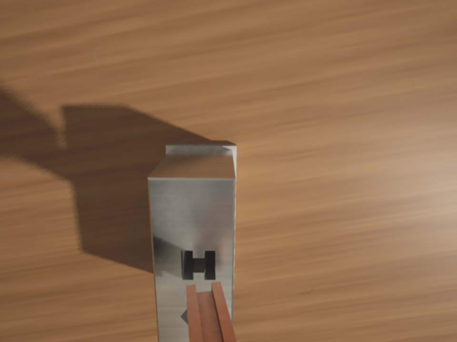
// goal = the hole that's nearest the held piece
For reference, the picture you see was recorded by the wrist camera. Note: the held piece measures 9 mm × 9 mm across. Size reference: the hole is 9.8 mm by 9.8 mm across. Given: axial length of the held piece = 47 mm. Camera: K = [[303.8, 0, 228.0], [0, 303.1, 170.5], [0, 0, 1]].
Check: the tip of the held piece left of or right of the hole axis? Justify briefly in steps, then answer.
Tip at [203, 297], hole at [198, 265]
Gap along the axis ≈ 9.8 mm
Pushed straight in, it lands at [205, 275]
Its miss has a component of 8.4 px right
Scale that way ≈ 3.39 px/mm
Offset = 8.4 / 3.39 = 2.5 mm
Answer: right
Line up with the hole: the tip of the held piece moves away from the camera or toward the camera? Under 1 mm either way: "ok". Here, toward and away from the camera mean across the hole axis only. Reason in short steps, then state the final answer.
Tip at [203, 297], hole at [198, 265]
Gap along the axis ≈ 9.8 mm
Pushed straight in, it lands at [205, 275]
Its miss has a component of 9.1 px away from the camera
Scale that way ≈ 2.95 px/mm
Offset = 9.1 / 2.95 = 3.1 mm
Answer: toward
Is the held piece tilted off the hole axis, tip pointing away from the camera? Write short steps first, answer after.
If it were straight, the held piece would be seen about 39° from end-on
It's seen about 36° from end-on
Its back end leans 39 - 36 = 3° toward the camera, so its tip points away from the camera
Answer: yes
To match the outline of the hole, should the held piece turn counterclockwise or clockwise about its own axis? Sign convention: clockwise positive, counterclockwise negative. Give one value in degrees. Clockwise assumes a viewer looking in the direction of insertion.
1
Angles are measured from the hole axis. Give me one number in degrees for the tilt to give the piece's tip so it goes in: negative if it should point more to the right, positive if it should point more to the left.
-9°
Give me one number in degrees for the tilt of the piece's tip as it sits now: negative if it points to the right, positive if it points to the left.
+9°
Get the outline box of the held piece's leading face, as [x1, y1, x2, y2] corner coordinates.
[186, 281, 220, 313]
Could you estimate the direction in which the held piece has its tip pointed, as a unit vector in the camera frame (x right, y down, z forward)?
[-0.18, -0.23, 0.96]
